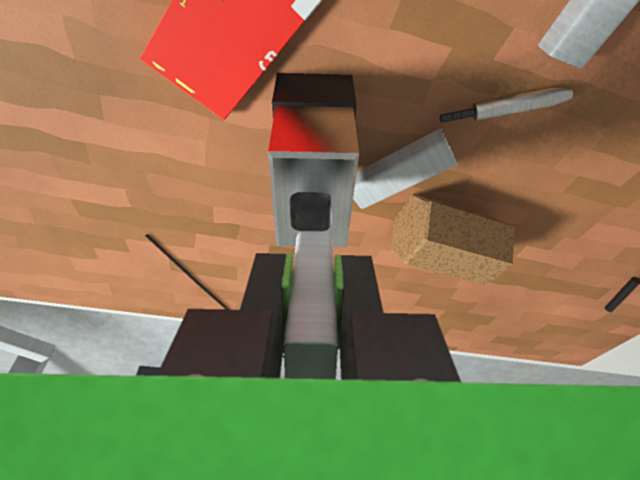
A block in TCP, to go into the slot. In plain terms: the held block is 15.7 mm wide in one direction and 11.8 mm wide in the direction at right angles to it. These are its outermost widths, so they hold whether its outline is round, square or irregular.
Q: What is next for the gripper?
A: Tilt the block's rear end 16.8° away from the camera, pivoting on its leading end. Move the block 1 mm left and 7 mm towards the camera. Then slide it straight in.
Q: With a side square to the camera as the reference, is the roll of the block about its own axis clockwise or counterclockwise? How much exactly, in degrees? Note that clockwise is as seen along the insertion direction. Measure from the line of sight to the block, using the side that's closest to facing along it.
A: 0.7° counterclockwise
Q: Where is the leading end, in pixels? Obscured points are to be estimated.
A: (314, 251)
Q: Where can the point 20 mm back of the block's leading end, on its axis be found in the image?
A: (313, 288)
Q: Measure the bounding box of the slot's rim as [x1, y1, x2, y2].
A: [289, 191, 333, 231]
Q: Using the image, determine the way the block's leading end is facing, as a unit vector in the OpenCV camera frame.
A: [0.01, -0.51, 0.86]
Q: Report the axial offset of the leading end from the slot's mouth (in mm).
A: 12
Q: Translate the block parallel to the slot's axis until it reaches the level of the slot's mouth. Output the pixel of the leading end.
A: (314, 227)
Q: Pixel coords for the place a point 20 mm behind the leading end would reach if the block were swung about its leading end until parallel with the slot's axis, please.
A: (314, 302)
